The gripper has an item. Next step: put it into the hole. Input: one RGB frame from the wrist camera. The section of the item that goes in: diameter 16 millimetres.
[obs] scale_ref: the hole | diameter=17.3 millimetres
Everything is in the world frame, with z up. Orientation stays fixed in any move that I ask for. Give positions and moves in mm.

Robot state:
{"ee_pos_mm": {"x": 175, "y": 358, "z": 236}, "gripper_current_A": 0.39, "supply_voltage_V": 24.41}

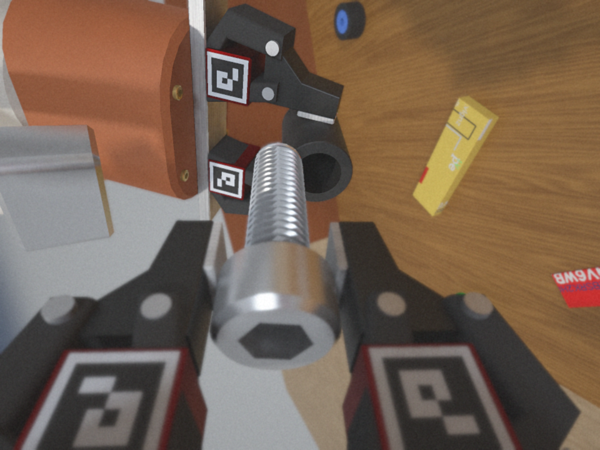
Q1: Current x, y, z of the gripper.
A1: {"x": 175, "y": 358, "z": 236}
